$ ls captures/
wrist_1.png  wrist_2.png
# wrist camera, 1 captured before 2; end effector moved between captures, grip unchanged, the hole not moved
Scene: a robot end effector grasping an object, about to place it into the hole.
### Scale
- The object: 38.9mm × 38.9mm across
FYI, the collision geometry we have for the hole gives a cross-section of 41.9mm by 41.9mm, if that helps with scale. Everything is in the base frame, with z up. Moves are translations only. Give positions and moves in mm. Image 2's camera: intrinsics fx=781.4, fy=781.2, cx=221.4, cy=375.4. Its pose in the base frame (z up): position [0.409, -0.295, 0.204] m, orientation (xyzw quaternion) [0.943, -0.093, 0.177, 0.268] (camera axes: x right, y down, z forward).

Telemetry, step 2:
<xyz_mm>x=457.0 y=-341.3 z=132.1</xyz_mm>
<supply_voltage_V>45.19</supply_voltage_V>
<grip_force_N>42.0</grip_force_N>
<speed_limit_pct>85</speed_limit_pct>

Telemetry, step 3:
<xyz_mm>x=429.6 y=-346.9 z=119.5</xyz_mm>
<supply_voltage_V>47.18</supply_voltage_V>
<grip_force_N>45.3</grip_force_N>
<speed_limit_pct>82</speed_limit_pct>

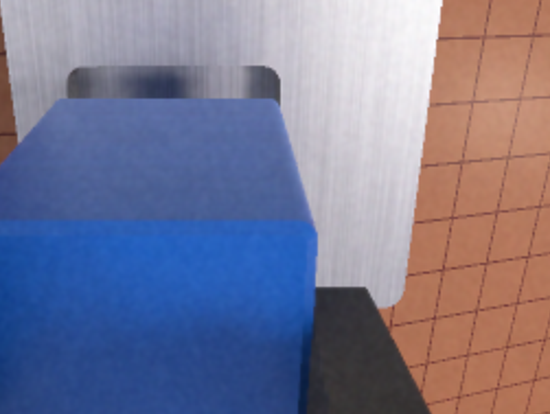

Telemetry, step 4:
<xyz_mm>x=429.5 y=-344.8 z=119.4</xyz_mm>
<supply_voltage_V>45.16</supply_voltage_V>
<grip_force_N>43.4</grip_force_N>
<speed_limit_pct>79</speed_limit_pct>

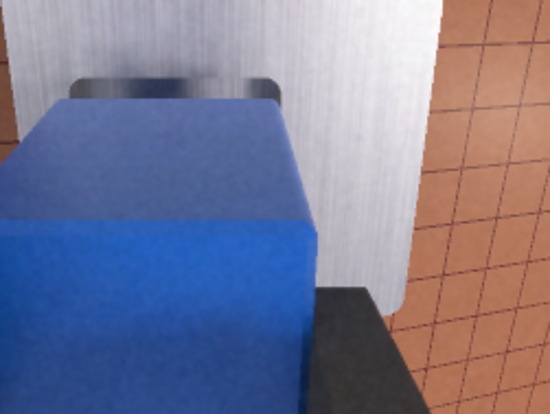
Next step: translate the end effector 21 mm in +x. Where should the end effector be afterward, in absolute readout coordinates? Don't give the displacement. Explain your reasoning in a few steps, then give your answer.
Now at x=429.5 y=-344.8 z=119.4
Move by x=21.0 y=0.0 z=0.0
x: 429.5 + 21.0 = 450.5
y: -344.8 + 0.0 = -344.8
z: 119.4 + 0.0 = 119.4
=> x=450.5 y=-344.8 z=119.4
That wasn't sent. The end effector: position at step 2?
x=457.0 y=-341.3 z=132.1
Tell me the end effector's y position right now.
-344.8
